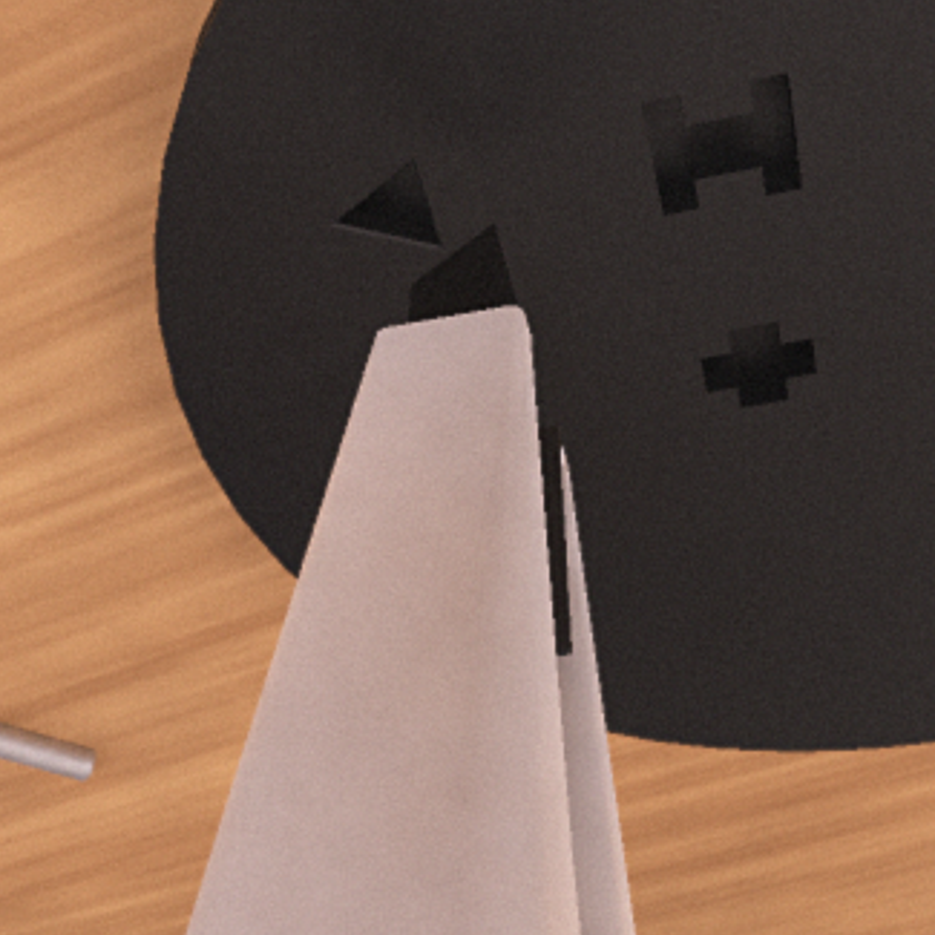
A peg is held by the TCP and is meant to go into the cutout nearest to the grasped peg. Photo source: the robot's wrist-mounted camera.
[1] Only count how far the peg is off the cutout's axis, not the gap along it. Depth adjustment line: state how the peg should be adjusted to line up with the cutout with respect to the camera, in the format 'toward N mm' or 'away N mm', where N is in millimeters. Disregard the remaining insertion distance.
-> away 7.2 mm
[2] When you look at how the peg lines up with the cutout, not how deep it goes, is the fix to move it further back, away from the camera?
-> Yes
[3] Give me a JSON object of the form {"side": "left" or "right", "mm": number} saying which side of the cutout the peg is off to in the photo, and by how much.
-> {"side": "right", "mm": 10.0}
